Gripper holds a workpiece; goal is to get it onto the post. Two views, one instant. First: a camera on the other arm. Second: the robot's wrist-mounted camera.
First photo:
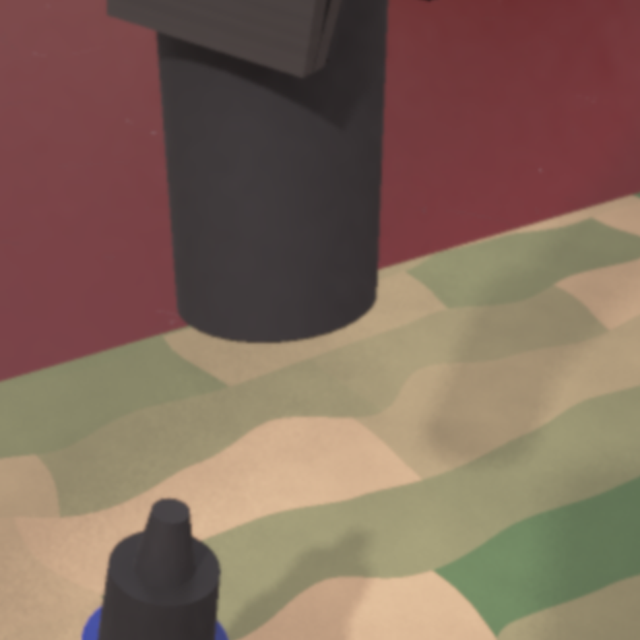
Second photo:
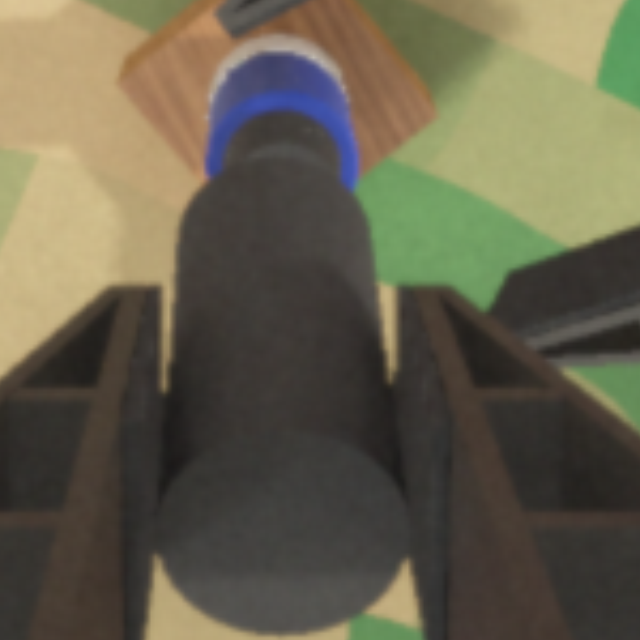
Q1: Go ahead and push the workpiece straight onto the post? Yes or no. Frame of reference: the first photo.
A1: No. Swing the workpiece's tail end 10° right and 5° to the near side, pivoting on its leading end. Move the workpiece 7.8 mm left and 1.9 mm to the far side. Then push it straight on.
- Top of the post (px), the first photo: [170, 510]
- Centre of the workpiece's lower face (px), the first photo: [275, 300]
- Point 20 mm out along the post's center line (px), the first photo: [187, 365]
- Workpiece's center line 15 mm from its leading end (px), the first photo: [272, 143]
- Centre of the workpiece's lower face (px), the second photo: [273, 242]
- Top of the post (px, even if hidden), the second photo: [285, 222]
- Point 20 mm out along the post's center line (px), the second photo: [289, 284]
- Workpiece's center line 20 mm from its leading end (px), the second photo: [277, 357]
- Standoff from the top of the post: 29.6 mm
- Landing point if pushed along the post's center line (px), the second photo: [270, 157]
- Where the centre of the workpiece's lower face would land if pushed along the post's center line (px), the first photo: [236, 529]
